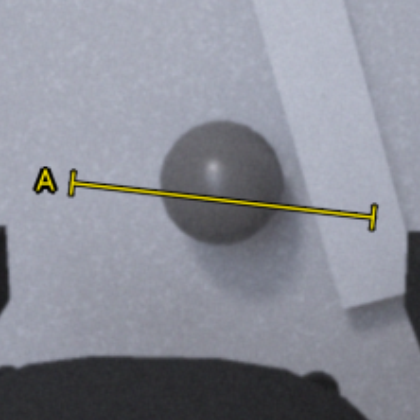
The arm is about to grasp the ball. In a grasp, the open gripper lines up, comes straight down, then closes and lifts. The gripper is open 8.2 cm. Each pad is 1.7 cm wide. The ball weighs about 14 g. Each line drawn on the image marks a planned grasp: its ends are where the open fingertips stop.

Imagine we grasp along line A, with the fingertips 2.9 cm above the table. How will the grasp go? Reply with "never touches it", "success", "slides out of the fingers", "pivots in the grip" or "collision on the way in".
slides out of the fingers
